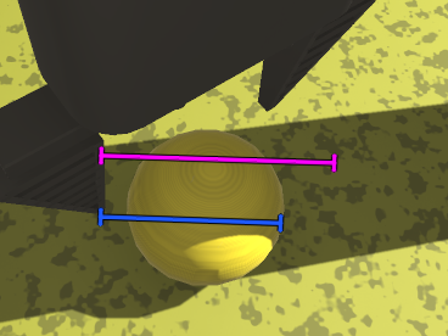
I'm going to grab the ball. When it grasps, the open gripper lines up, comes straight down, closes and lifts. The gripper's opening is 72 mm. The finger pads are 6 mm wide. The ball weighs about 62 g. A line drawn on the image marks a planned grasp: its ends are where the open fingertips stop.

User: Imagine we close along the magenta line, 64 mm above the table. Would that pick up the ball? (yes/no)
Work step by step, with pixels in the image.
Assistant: Open fingertips: [101, 155] and [334, 162]
Way in: clear.
Between the pads: nothing. They close 6 mm short of it.
Answer: no
